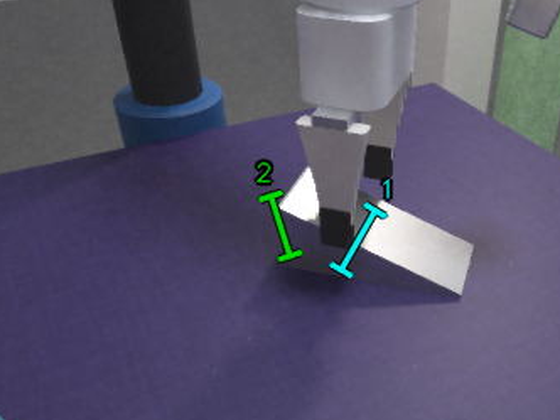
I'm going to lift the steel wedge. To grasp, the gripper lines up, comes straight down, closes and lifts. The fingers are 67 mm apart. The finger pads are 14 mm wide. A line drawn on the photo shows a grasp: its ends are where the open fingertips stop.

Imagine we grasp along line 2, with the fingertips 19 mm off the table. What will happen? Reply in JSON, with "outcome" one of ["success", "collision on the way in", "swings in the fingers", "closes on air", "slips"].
{"outcome": "slips"}
